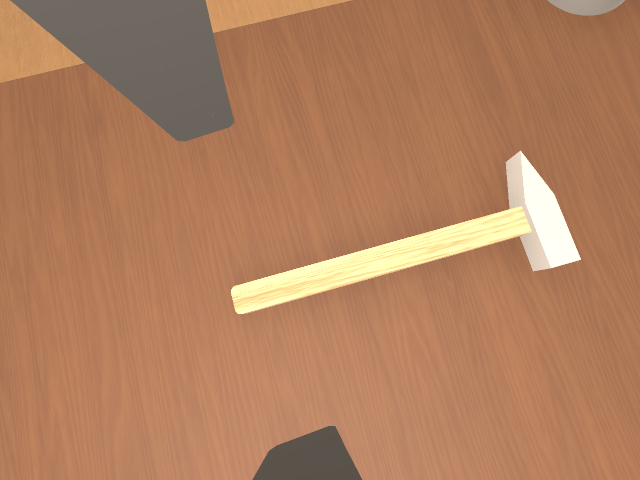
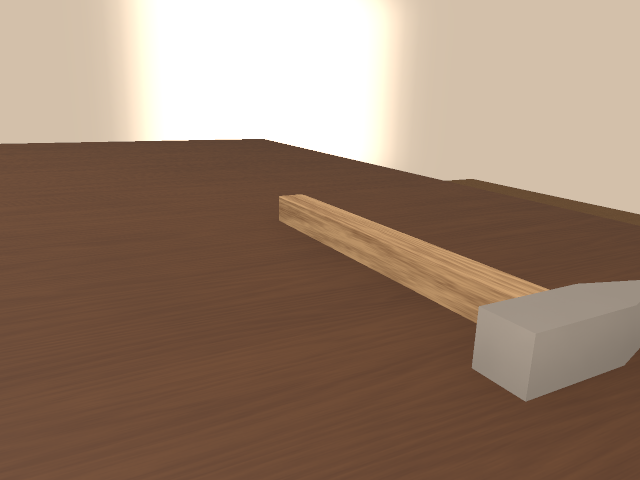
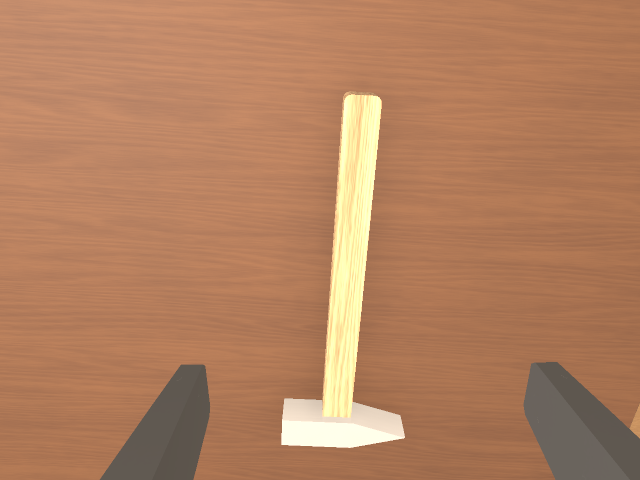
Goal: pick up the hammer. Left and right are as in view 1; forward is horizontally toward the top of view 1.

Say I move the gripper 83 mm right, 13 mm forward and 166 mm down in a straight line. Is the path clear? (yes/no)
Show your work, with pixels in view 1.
Path of the gripper's tip: (251, 273) to (420, 277)
Height above the table: 200 mm to 34 mm
Nothing is in the way.
Answer: yes
